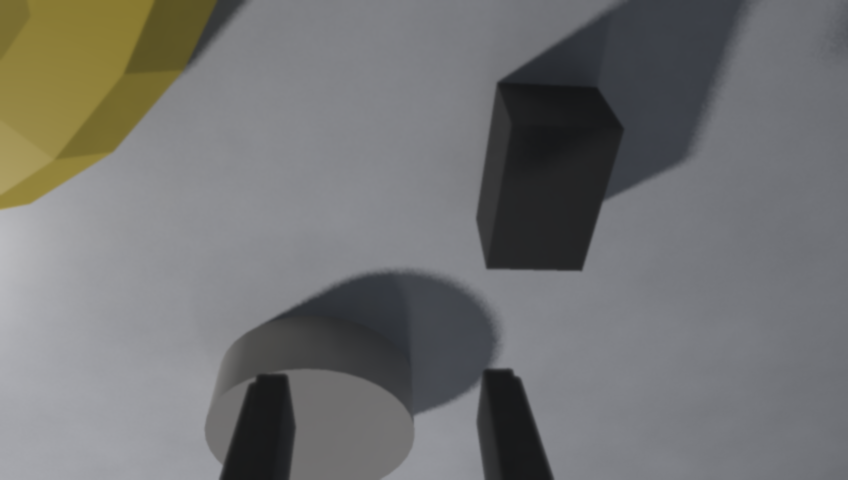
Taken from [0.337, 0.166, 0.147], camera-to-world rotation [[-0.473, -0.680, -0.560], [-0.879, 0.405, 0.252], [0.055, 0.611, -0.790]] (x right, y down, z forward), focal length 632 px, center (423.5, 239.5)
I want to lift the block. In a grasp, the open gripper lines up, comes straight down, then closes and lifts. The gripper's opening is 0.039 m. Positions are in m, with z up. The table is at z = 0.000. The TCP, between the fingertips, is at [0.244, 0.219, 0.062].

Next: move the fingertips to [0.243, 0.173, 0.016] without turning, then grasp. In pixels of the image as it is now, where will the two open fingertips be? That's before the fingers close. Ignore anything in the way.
[471, 191] and [625, 190]

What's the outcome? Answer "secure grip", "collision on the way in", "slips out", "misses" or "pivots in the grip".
secure grip
